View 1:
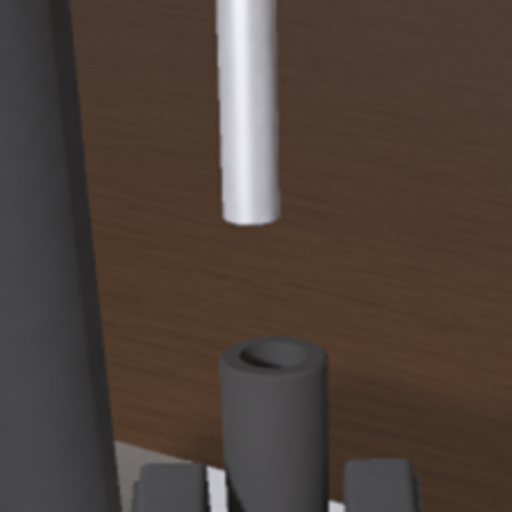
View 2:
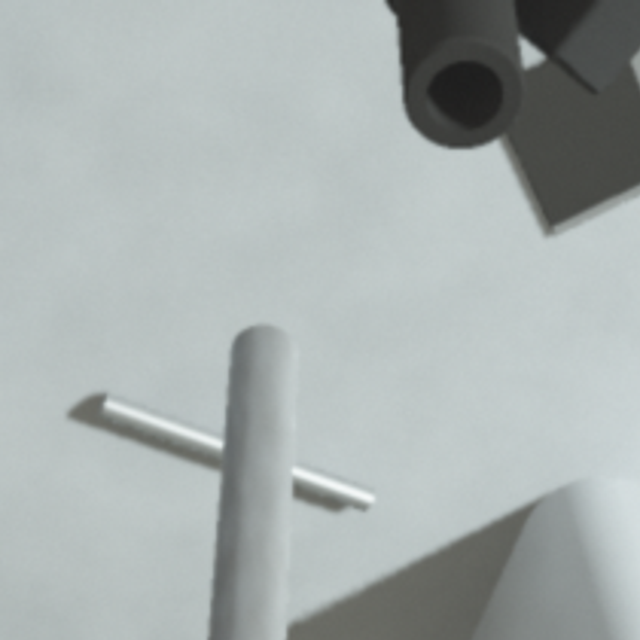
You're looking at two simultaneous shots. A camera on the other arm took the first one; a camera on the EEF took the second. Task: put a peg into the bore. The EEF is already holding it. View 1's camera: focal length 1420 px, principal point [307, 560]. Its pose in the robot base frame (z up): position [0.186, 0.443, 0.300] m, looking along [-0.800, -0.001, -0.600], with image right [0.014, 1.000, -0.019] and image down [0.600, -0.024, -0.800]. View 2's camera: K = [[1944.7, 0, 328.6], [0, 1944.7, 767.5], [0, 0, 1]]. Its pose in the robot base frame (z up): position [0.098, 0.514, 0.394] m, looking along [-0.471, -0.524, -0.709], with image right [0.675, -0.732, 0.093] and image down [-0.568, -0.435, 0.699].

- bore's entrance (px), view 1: [273, 354]
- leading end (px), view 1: [251, 216]
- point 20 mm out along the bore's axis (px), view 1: [267, 156]
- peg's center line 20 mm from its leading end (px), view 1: [247, 37]
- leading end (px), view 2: [264, 352]
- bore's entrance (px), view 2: [464, 96]
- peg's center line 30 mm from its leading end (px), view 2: [251, 569]
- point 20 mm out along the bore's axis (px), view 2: [479, 224]
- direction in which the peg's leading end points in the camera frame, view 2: [0.02, -0.77, 0.64]
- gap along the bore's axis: 5.0 mm
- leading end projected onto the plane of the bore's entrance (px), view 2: [264, 320]
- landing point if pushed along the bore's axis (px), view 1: [252, 258]
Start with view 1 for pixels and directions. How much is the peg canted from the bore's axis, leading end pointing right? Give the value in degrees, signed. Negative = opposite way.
-0.7
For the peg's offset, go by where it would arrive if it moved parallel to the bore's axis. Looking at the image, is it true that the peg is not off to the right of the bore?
Yes
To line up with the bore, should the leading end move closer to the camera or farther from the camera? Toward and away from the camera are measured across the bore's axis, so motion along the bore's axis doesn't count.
closer
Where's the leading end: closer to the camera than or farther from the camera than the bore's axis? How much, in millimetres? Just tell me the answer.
farther, 30.1 mm
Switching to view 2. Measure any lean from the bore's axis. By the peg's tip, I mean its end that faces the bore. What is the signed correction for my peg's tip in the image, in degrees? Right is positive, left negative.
-2.0°
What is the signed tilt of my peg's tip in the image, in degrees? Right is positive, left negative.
2.0°
